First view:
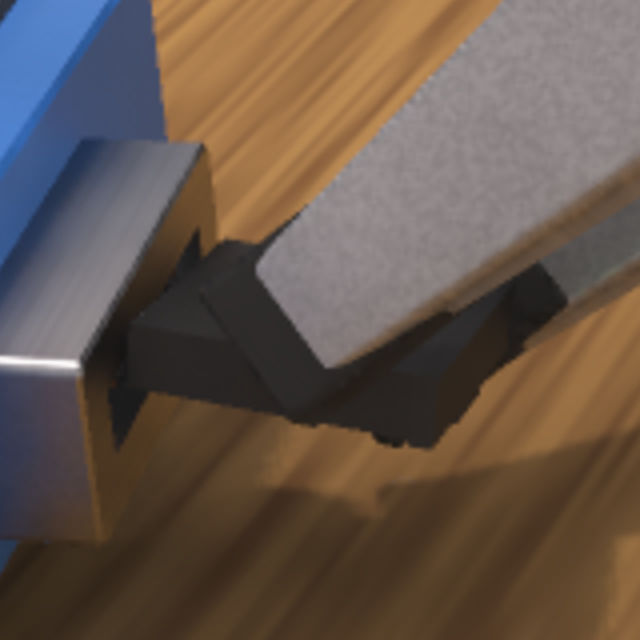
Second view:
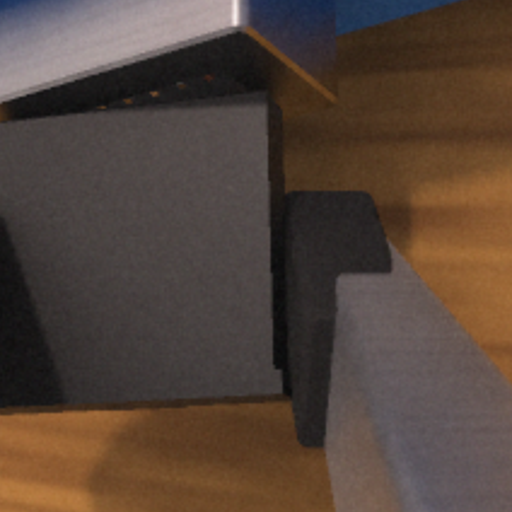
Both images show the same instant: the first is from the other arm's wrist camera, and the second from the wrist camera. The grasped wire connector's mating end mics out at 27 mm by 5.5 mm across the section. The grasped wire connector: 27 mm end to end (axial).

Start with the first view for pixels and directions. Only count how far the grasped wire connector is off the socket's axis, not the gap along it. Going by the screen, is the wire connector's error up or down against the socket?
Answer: The error is up on the screen.
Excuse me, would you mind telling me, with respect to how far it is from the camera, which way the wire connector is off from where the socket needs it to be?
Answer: Too far from the camera
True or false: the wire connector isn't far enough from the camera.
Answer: False
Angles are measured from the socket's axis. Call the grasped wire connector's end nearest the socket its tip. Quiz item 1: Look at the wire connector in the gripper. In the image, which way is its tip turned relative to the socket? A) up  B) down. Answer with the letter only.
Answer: A
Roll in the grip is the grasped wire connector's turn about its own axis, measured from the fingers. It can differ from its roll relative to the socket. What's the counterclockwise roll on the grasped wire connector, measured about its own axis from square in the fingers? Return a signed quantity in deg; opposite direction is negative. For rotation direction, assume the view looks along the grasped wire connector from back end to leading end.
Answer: 21
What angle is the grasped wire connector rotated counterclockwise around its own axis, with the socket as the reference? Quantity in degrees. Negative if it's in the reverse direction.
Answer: -14
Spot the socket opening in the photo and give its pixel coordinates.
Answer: (158, 336)
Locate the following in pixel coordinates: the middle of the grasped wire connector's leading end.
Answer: (173, 308)
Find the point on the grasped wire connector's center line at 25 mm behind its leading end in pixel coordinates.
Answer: (455, 359)
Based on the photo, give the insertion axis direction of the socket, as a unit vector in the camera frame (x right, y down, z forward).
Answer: [-0.96, -0.01, 0.30]
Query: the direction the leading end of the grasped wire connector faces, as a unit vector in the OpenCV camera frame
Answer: [-0.95, -0.13, 0.29]
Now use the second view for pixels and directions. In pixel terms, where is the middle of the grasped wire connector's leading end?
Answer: (133, 114)
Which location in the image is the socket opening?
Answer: (115, 119)
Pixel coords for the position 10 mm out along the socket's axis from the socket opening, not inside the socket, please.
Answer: (111, 218)
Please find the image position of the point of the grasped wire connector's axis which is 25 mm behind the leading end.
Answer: (133, 385)
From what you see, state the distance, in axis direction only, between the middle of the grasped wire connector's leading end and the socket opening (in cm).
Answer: 0.06 cm
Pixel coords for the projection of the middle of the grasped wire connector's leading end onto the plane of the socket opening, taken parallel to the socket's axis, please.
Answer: (133, 108)
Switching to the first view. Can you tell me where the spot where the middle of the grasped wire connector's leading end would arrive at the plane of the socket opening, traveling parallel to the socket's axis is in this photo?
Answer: (166, 308)
